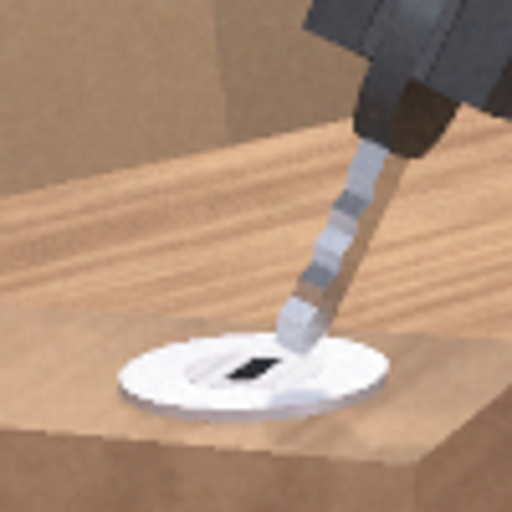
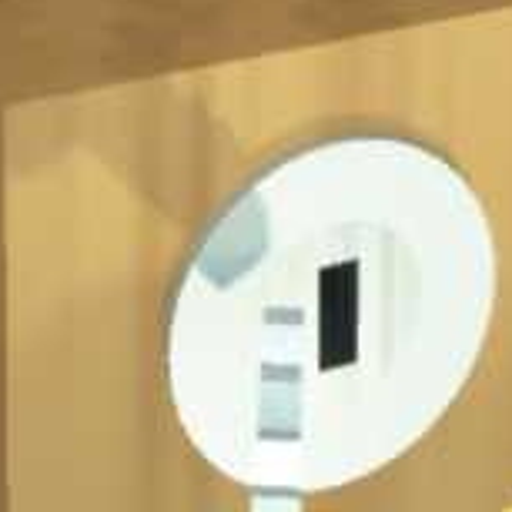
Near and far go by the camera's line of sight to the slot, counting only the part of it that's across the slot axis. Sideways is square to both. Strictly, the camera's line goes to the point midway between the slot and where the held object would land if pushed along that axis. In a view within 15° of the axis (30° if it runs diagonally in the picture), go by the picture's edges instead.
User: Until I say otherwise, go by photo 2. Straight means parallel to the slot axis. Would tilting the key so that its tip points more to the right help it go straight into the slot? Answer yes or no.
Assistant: no

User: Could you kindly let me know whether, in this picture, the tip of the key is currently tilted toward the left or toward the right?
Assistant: The tip is tilted toward the right.

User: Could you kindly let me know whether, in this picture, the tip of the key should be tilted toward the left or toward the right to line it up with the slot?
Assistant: The tip should be tilted toward the left.

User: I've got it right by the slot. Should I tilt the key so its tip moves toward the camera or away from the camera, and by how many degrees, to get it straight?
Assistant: Tip away from the camera, 6°

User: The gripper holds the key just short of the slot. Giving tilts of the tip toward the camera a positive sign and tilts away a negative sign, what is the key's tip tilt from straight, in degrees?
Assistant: +6°

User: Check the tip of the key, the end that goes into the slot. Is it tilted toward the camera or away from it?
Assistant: Toward the camera

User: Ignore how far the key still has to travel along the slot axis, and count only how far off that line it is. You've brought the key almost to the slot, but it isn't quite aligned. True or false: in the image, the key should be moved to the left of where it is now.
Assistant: False

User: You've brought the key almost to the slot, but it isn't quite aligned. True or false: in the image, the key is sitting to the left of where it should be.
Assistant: True

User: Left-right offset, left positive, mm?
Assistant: 3.2 mm

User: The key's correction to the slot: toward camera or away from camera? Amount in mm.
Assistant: Away from camera, 5.4 mm.

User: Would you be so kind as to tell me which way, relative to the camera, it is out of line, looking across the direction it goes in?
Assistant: Toward the camera
